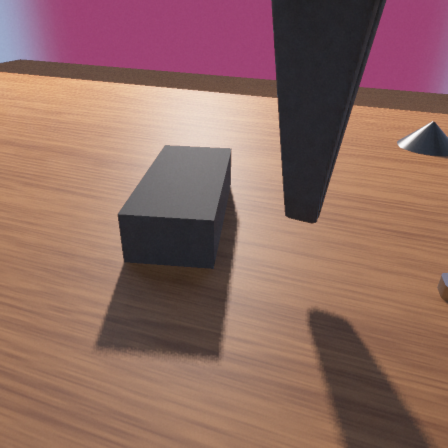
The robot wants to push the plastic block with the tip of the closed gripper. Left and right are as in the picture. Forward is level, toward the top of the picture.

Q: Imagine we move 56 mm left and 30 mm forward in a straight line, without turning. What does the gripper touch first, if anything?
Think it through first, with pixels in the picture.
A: Path of the gripper's tip: (301, 218) to (202, 193)
Height above the table: 25 mm to 25 mm
After 40 mm, a finger hits the plastic block at (220, 193).
Answer: The plastic block
